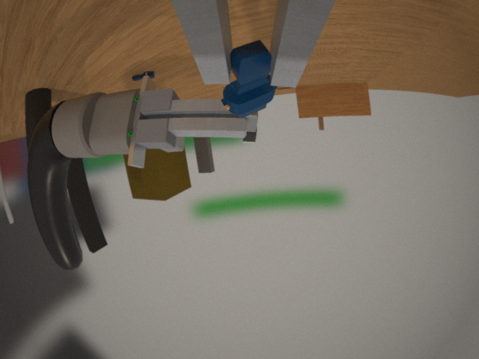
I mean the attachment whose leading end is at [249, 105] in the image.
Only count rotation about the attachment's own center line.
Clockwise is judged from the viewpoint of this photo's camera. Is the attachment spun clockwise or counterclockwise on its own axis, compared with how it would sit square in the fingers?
Counterclockwise
